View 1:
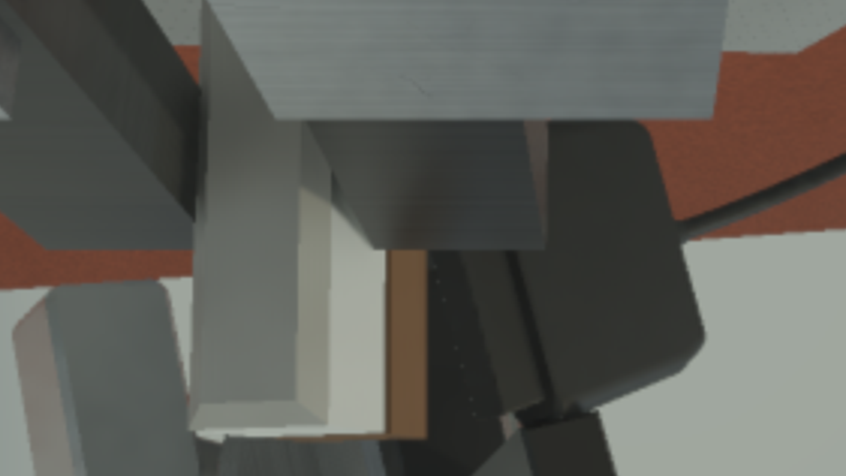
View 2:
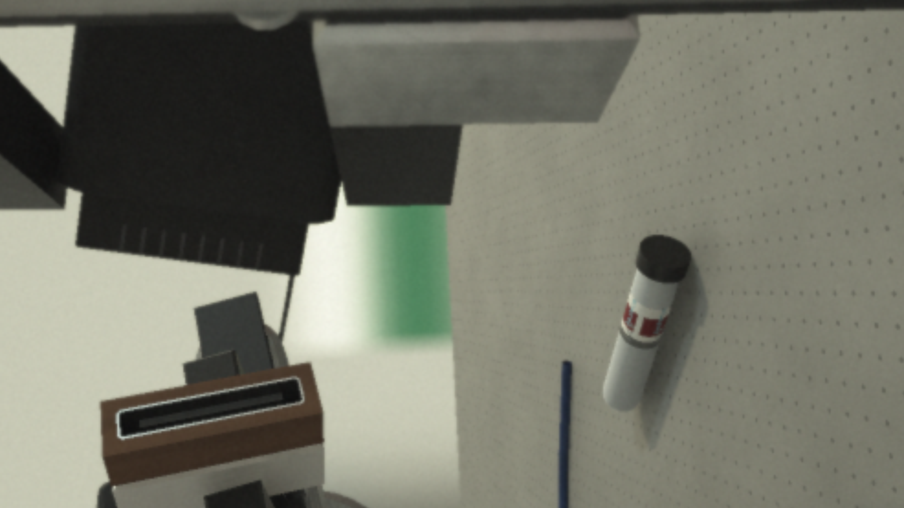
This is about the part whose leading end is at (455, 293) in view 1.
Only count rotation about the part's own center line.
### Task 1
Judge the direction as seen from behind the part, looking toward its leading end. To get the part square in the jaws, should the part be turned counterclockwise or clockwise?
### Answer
Clockwise

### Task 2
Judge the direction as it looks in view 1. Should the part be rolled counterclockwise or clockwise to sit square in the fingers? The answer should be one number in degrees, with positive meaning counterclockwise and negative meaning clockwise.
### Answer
10

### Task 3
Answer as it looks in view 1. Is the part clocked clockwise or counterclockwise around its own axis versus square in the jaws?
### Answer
Clockwise

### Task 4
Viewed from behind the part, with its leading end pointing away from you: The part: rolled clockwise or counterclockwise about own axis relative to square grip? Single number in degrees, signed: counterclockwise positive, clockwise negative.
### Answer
10
